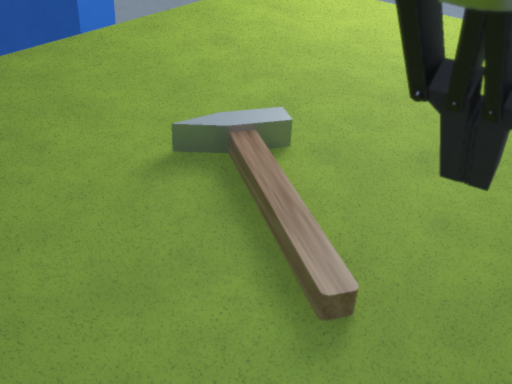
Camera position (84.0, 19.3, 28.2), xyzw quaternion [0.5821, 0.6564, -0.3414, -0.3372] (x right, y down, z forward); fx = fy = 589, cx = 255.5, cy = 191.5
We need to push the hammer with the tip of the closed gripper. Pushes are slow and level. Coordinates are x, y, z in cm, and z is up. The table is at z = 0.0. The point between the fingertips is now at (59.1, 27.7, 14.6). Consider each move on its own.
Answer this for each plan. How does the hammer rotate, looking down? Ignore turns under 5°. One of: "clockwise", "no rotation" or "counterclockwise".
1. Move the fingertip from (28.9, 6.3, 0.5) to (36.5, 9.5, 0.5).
counterclockwise
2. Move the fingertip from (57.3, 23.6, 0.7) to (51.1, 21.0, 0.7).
no rotation
